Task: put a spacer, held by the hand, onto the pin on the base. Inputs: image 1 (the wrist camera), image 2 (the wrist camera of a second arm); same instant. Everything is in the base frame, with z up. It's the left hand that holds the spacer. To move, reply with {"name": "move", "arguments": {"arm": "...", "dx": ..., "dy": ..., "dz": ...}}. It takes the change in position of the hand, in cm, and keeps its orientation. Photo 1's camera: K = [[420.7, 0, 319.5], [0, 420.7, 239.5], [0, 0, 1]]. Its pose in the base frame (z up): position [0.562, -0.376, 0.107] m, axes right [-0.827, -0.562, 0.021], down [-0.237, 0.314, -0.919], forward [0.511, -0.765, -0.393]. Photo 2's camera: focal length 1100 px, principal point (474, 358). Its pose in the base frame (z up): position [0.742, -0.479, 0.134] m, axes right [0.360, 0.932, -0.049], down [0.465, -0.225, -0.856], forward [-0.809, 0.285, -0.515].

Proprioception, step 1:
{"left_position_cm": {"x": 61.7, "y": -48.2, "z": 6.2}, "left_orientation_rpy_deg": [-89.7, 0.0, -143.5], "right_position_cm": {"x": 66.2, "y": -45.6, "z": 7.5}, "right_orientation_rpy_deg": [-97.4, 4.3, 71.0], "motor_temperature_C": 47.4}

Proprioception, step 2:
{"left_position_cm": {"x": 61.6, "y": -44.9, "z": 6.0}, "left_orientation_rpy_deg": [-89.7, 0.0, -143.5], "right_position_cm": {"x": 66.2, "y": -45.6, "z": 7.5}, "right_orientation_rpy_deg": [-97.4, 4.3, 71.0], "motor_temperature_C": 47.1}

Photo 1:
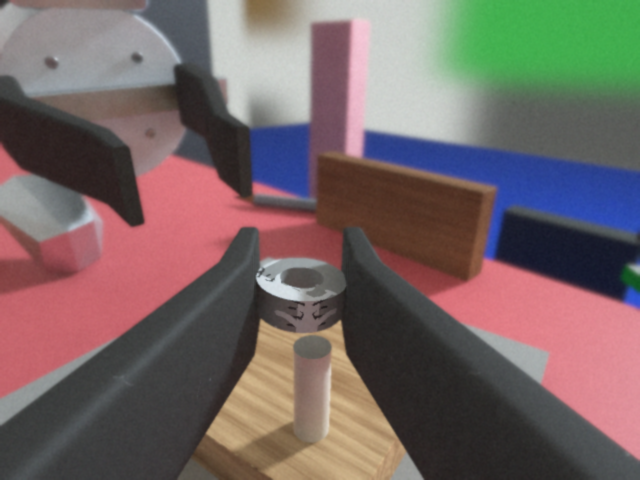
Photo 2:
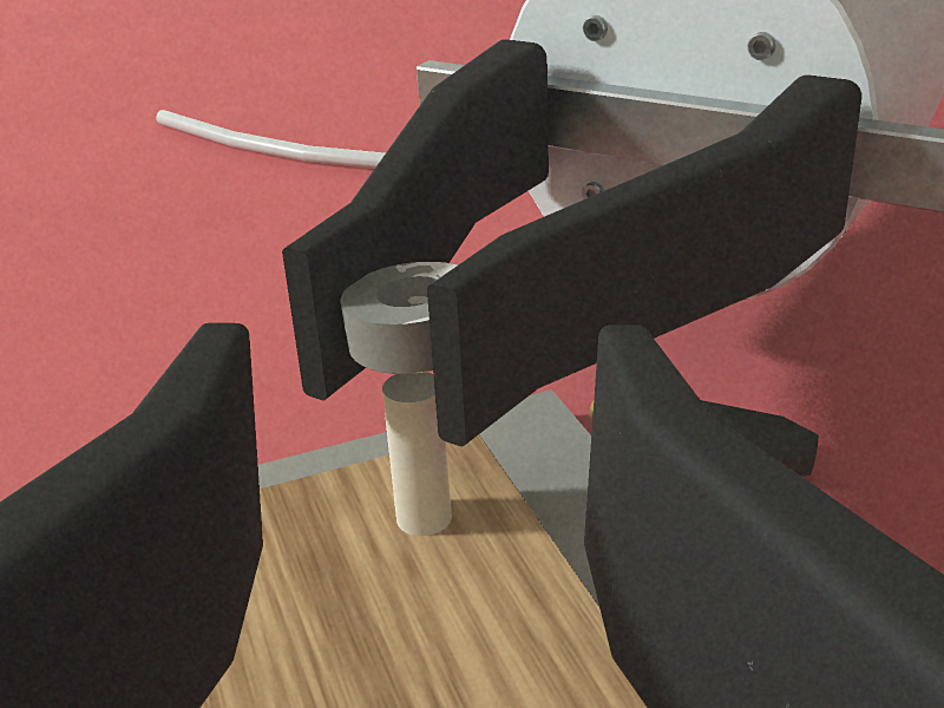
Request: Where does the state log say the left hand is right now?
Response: {"x": 61.6, "y": -44.9, "z": 6.0}
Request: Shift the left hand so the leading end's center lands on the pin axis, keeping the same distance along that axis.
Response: {"name": "move", "arguments": {"arm": "left", "dx": -0.3, "dy": -0.1, "dz": 0.0}}
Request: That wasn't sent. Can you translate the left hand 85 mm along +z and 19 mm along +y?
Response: {"name": "move", "arguments": {"arm": "left", "dx": 0.0, "dy": 1.9, "dz": 8.5}}
